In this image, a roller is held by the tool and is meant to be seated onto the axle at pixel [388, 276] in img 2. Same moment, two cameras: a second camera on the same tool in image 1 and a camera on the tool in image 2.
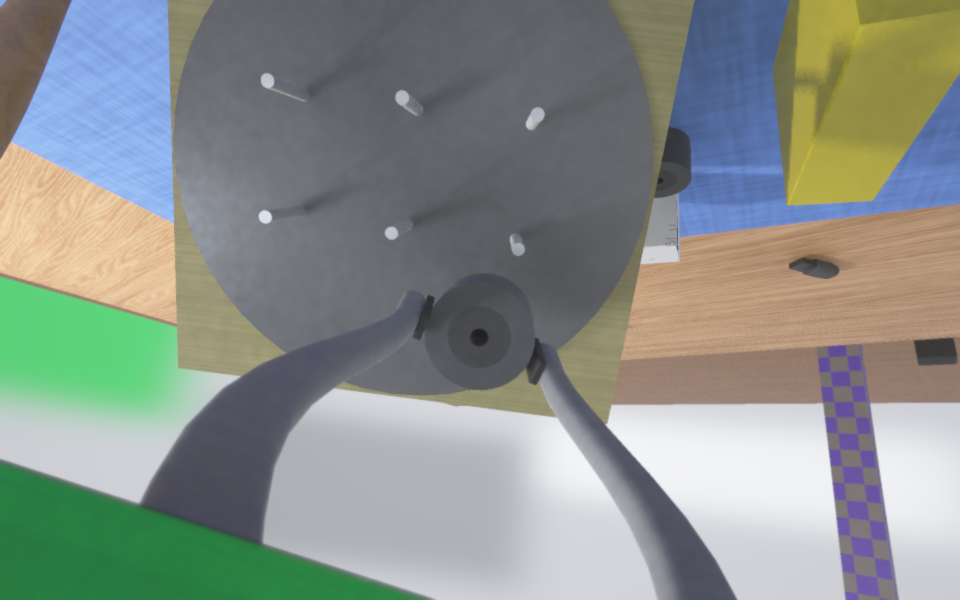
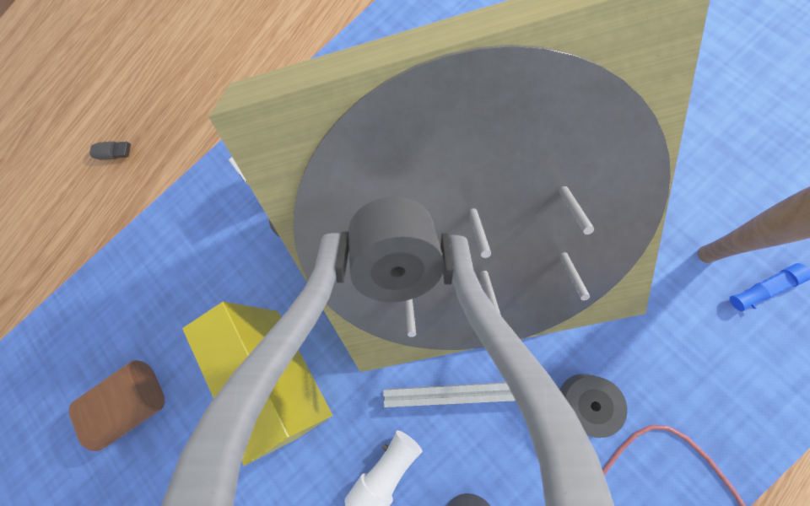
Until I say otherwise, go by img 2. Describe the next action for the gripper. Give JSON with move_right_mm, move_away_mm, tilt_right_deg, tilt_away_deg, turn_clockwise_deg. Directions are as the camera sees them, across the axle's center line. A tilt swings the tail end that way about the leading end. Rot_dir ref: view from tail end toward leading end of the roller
{"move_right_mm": -1.9, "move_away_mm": 25.8, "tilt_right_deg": -4, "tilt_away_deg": -3, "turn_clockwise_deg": 0}
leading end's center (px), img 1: [484, 320]
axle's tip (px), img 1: [518, 249]
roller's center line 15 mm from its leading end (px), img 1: [481, 331]
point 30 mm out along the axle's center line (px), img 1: [522, 266]
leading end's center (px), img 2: [390, 229]
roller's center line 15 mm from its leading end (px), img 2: [395, 257]
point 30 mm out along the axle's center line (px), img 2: [392, 334]
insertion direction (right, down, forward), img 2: [-0.07, -0.66, 0.75]
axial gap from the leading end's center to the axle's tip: 1.3 mm
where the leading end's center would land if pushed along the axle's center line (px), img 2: [390, 227]
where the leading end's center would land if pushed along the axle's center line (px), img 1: [484, 319]
